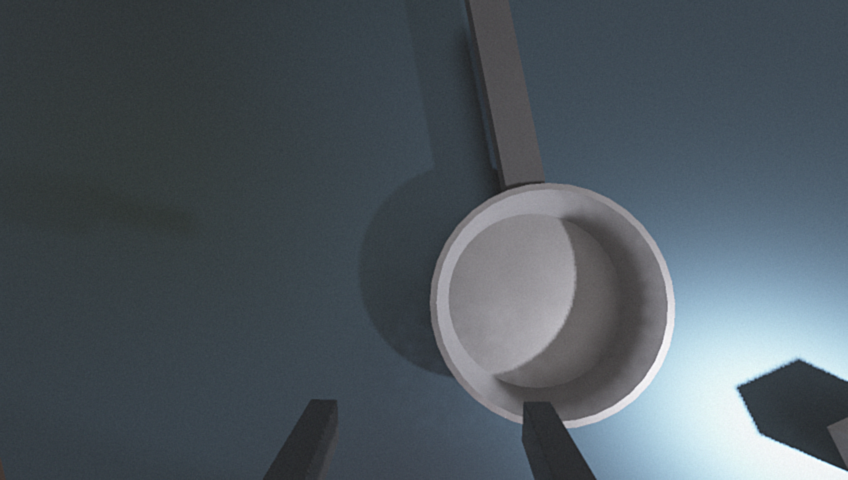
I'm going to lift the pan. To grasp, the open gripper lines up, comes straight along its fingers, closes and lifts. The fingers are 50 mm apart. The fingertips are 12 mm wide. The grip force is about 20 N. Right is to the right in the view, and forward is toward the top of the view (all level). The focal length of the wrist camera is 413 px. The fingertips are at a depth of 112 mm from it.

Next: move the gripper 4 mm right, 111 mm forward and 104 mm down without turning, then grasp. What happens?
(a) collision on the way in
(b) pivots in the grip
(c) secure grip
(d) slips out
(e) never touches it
e
